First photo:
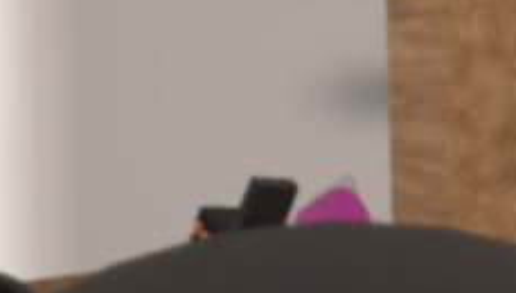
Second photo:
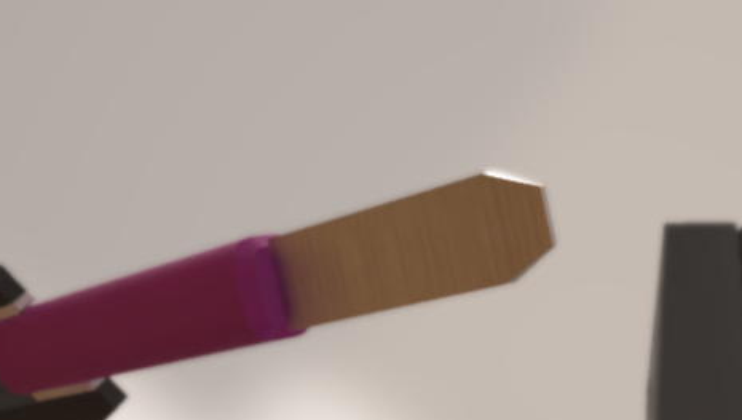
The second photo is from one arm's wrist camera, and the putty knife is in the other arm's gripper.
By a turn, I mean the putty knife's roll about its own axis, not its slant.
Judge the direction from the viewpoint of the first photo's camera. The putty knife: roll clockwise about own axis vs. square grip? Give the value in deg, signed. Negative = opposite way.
-32

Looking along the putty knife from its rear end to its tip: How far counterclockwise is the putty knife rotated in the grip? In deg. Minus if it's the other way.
+32

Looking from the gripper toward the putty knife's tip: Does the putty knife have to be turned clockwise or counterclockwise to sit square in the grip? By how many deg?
32° clockwise

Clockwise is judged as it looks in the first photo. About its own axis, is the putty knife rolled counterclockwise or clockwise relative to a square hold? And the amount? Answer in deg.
32° counterclockwise
